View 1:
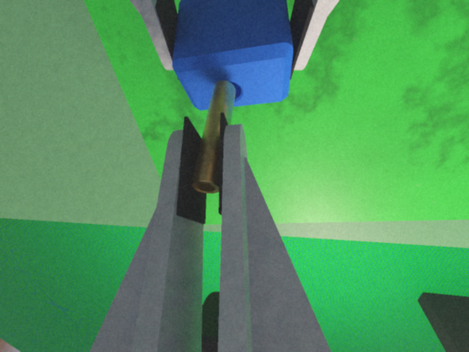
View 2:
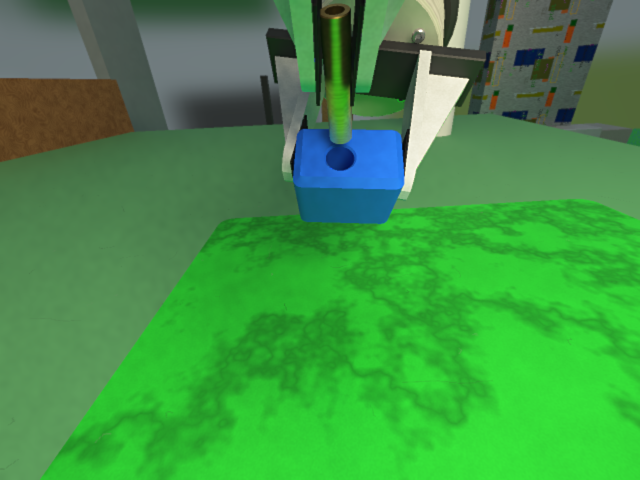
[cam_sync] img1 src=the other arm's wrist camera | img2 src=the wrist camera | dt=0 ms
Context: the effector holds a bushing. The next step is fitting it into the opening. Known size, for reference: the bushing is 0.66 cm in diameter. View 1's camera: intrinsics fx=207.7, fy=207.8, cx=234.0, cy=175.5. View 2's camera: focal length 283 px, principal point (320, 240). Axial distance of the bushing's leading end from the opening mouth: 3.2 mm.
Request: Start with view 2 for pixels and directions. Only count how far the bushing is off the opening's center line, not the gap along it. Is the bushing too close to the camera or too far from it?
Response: Too far

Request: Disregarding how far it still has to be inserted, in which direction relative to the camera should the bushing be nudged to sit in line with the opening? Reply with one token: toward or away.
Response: toward

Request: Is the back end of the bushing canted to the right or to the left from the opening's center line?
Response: left

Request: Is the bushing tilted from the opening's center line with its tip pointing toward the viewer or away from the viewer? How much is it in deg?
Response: toward, 10°
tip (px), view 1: (224, 90)
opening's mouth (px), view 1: (227, 93)
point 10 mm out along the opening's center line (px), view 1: (227, 120)
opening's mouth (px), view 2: (340, 157)
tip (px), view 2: (340, 136)
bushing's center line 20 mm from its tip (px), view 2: (337, 67)
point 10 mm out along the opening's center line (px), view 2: (341, 133)
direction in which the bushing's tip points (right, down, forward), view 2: [0.10, 0.51, 0.85]
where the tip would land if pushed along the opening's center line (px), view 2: (340, 143)
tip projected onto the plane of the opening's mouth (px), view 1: (224, 81)

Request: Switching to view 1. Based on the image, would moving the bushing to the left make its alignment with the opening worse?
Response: Yes

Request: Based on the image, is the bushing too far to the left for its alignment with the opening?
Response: Yes

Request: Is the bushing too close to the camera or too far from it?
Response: Too close

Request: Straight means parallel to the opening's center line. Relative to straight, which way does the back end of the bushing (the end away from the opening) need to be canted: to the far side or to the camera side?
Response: Far side

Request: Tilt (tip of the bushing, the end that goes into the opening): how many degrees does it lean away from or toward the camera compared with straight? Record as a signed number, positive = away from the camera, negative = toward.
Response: 9°
